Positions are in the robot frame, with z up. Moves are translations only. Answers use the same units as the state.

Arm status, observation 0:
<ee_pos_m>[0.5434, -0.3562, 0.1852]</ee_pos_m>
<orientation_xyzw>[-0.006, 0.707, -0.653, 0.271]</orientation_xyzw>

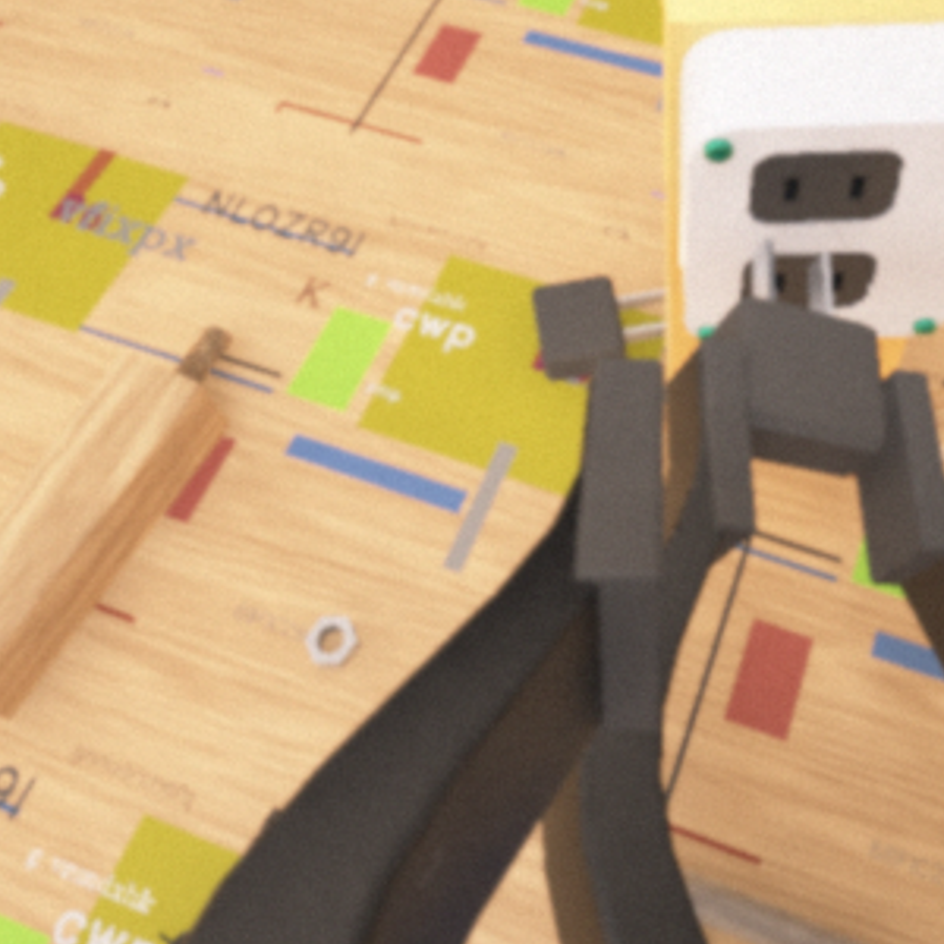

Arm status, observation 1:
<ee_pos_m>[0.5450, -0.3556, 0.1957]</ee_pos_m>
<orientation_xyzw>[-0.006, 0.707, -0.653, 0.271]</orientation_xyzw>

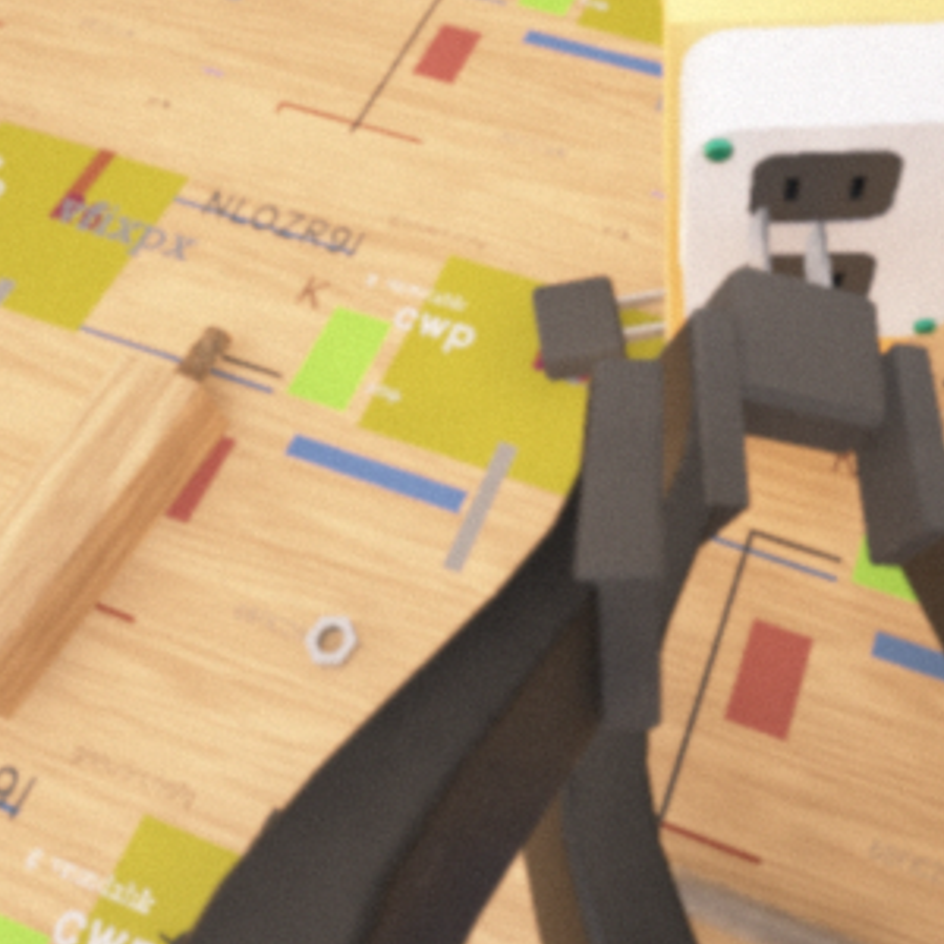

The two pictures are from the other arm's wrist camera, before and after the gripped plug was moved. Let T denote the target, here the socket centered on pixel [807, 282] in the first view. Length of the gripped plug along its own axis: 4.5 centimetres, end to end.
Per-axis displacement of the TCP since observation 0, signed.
[0.0016, 0.0006, 0.0105]

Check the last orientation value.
[-0.006, 0.707, -0.653, 0.271]

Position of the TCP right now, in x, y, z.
[0.5450, -0.3556, 0.1957]
